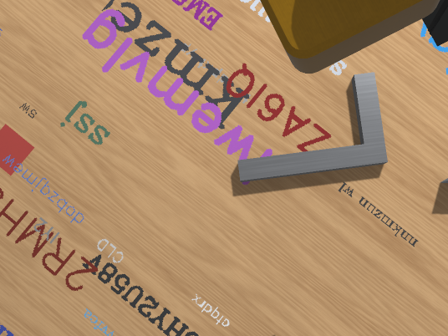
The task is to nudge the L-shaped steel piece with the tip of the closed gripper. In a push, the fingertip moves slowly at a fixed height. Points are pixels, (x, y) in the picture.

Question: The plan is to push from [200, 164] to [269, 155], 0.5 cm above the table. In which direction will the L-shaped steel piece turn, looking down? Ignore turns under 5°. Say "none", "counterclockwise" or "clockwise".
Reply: none
